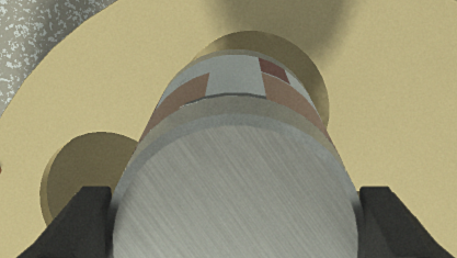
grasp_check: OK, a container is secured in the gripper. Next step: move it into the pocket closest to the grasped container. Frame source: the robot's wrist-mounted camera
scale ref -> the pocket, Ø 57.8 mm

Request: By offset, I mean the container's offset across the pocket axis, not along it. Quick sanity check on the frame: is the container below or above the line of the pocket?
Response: Below
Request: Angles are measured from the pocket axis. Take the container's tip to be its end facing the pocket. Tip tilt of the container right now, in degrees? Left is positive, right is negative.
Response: +12°
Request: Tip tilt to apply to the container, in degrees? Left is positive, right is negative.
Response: -12°
